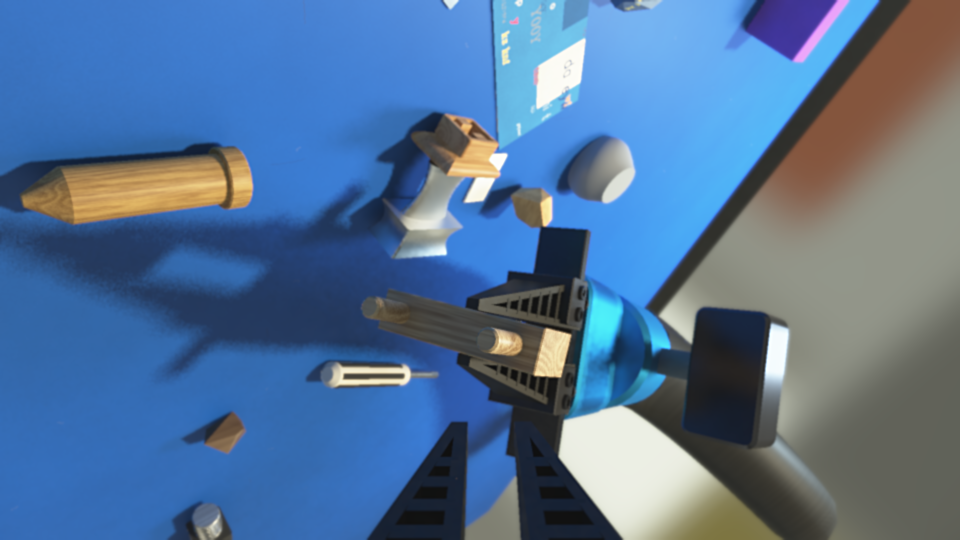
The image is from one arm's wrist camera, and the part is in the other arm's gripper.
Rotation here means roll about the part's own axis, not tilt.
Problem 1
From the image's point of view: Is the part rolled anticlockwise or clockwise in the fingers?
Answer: clockwise
